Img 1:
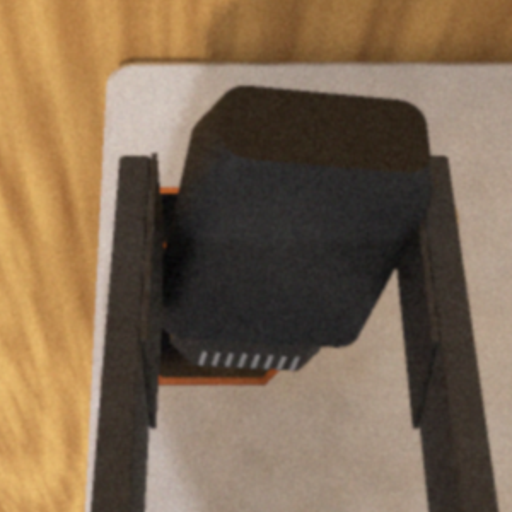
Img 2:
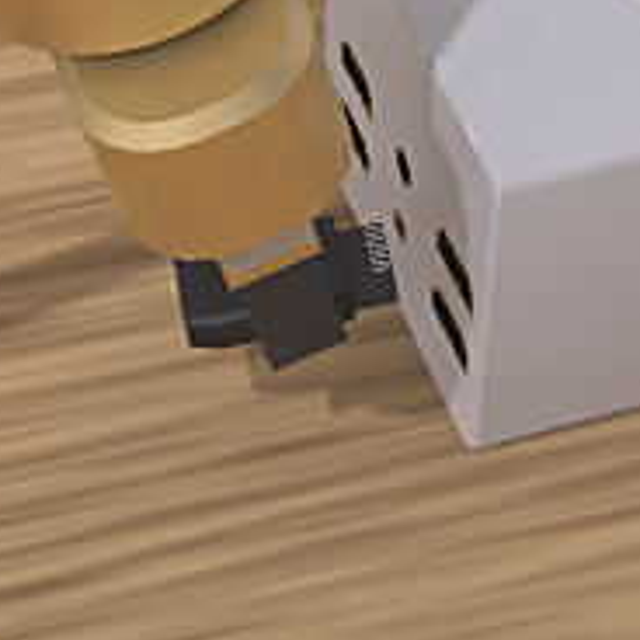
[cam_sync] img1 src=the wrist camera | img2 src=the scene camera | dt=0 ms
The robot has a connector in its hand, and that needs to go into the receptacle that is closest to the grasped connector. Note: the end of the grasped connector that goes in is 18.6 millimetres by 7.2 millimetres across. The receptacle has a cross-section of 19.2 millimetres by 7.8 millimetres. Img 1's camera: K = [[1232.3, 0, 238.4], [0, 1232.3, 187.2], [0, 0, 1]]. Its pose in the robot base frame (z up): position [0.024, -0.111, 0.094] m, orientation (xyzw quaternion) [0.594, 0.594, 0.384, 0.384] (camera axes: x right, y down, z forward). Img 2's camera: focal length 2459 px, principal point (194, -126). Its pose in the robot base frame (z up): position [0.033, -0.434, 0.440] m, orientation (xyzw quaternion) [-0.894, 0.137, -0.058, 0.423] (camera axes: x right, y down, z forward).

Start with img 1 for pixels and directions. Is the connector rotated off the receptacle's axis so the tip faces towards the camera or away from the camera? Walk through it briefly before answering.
Tip at (245, 342)
30 mm back along its center line: (294, 212)
If it were straight, that would be at (246, 254)
The difference has a component of 43.3 px away from the camera
At about 9.08 px/mm, that's 43.3 / 9.08 = 4.8 mm
Its rear end leans asin(4.8 / 30) = 9° that way, so its tip points towards the camera
Answer: towards

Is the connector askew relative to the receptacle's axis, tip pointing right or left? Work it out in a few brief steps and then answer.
Tip at (245, 342)
30 mm back along its center line: (294, 212)
If it were straight, that would be at (246, 254)
The difference has a component of 49.7 px right
At about 9.79 px/mm, that's 49.7 / 9.79 = 5.1 mm
Its rear end leans asin(5.1 / 30) = 10° that way, so its tip points left
Answer: left

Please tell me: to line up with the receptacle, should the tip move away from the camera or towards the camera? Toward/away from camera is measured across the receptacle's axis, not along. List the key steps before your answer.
Img 1: tip at (245, 342), receptacle at (212, 349)
Img 2: tip at (389, 256), receptacle at (454, 266)
Let g be the gap along the axis, d the offset away from img 1's camera, and s the offset to the right in img 1
s ≈ 4.2 mm
In img 1 it looks 0.6 mm out along the axis: 0.29 g + 0.96 d - 0.04 s = 0.6
In img 2 it looks 12.8 mm out along the axis: 0.96 g + 0.22 d + 0.19 s = 12.8
Solving: g = 13.2 mm, d = -3.2 mm
Answer: away

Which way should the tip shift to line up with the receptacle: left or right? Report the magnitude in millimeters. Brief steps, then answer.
Tip at (245, 342), receptacle at (212, 349)
Gap along the axis ≈ 13.3 mm
Pushed straight in, it lands at (244, 371)
Its miss has a component of 31.5 px right
Scale that way ≈ 7.49 px/mm
Offset = 31.5 / 7.49 = 4.2 mm
Answer: 4.2 mm left
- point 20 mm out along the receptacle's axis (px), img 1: (209, 300)
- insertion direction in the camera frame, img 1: [0.00, 0.41, 0.91]
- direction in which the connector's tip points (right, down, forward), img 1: [-0.16, 0.55, 0.82]
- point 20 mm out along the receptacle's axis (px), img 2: (365, 288)
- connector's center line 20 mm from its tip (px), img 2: (296, 277)
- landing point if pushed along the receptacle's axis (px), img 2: (448, 242)
